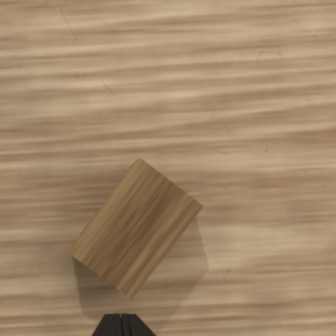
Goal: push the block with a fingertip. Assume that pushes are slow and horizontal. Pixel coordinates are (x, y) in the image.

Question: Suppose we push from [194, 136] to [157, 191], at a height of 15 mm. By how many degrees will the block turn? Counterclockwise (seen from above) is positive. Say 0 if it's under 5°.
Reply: 0
